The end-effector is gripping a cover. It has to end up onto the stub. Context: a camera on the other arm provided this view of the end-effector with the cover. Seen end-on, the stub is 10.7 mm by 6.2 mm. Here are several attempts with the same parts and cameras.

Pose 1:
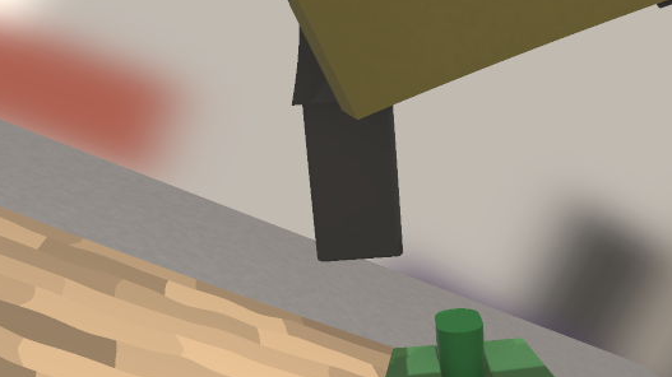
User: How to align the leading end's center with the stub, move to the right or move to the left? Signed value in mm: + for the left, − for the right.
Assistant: -12
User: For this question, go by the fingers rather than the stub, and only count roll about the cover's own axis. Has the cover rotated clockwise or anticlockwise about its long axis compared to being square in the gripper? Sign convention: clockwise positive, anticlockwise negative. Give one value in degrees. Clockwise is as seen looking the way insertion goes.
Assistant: 0
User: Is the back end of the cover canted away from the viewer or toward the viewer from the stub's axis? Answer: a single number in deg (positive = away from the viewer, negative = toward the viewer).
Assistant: -5
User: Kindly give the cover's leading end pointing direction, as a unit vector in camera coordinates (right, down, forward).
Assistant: [0.07, 0.95, 0.30]

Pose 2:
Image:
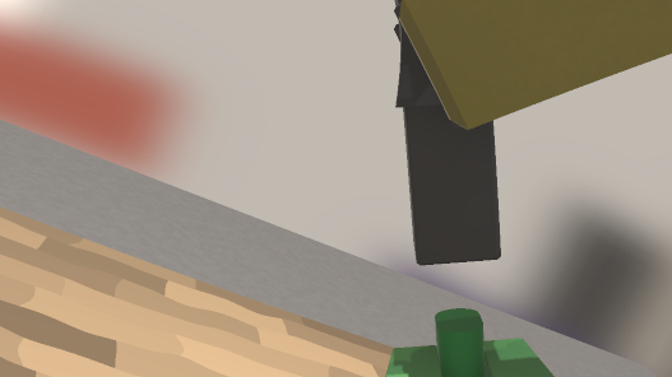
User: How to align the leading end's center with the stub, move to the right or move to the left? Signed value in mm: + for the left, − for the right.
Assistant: 0
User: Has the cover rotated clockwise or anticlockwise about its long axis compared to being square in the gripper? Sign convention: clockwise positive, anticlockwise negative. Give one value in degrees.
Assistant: 0
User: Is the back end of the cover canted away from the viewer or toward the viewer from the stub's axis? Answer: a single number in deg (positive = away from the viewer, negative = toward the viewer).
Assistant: 0
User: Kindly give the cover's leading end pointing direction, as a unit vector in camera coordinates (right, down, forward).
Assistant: [0.08, 0.97, 0.21]
